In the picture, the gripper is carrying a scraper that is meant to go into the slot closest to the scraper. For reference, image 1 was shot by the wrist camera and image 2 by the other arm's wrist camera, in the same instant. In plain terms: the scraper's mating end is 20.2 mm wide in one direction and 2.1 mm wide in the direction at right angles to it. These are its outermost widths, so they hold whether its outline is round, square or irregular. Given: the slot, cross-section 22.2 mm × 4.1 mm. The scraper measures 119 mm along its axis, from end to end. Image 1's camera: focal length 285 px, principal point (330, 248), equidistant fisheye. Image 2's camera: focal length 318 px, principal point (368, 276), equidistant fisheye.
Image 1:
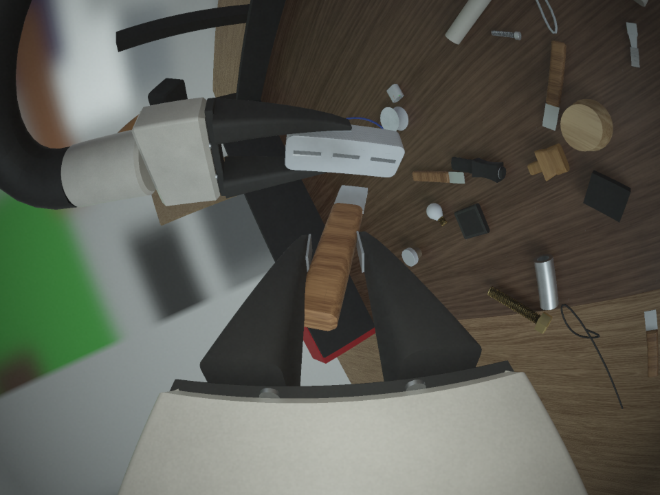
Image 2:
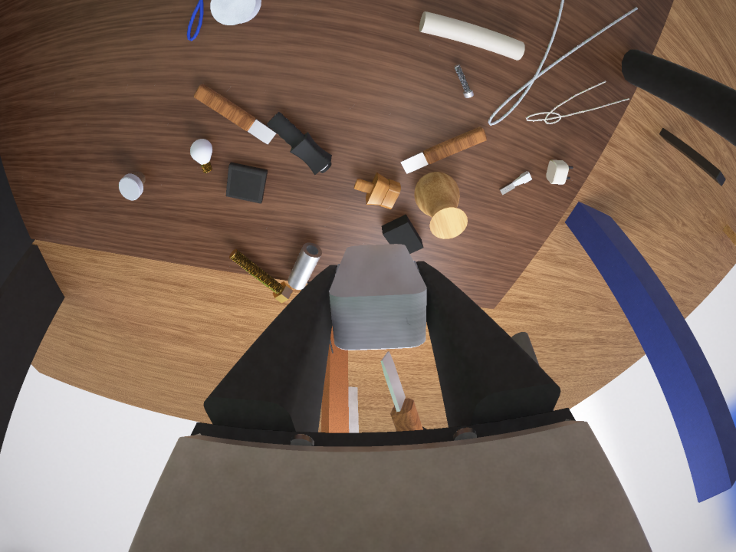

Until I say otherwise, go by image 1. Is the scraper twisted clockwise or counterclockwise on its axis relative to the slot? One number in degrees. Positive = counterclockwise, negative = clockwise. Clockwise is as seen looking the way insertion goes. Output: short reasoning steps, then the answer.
Across its leading end, its midline runs from (342, 185) to (367, 188)
Matched to the slot, that would run from (342, 183) to (367, 190)
So it's rolled about 11° counterclockwise
=> 11

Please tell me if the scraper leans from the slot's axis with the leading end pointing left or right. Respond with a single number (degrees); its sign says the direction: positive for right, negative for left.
12

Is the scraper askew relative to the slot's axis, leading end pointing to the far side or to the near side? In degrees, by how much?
far side, 21°

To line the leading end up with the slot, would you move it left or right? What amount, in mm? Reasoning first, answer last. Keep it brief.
Leading end at (354, 187), slot at (346, 156)
Gap along the axis ≈ 34.3 mm
Pushed straight in, it lands at (350, 156)
Its miss has a component of 4.3 px right
Scale that way ≈ 1.22 px/mm
Offset = 4.3 / 1.22 = 3.5 mm
=> left, 3.5 mm
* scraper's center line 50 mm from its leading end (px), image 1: (342, 226)
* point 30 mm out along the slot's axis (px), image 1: (349, 183)
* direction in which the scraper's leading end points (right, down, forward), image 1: [0.21, -0.65, 0.73]
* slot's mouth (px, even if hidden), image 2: (381, 303)
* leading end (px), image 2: (385, 355)
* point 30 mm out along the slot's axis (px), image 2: (382, 352)
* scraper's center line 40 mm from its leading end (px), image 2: (405, 415)
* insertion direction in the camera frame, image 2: [-0.05, -0.96, -0.28]
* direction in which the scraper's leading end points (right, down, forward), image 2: [-0.31, -0.95, 0.04]
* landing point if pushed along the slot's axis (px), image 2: (383, 300)

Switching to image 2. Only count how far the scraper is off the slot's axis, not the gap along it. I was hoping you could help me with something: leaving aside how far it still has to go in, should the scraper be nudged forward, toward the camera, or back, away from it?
forward

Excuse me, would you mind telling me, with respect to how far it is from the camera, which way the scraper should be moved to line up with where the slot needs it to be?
Nearer the camera

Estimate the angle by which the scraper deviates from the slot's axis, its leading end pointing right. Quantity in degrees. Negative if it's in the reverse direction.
-16

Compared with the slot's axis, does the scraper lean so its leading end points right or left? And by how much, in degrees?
left, 16°
